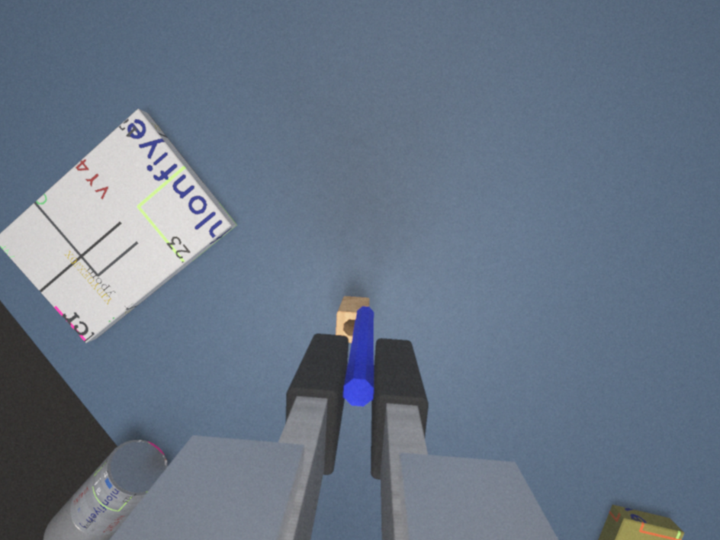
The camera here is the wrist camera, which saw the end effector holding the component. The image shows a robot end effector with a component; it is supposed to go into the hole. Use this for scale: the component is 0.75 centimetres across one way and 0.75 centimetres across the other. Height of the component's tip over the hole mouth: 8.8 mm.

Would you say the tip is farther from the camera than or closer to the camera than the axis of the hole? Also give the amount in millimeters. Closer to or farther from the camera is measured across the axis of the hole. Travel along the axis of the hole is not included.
9.9 mm closer

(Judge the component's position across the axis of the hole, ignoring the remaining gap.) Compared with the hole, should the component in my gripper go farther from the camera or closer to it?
It should go farther from the camera.

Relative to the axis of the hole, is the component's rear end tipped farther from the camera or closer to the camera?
farther

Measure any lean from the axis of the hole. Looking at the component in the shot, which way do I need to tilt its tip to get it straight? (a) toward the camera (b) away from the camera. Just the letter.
b

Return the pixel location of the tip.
(365, 314)

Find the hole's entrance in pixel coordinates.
(351, 327)

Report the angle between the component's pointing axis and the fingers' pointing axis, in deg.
0

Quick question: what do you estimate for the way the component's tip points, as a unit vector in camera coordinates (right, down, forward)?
[0.04, -0.19, 0.98]

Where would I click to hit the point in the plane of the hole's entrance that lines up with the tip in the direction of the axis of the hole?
(365, 309)

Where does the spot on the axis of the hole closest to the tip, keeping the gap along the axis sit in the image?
(350, 334)
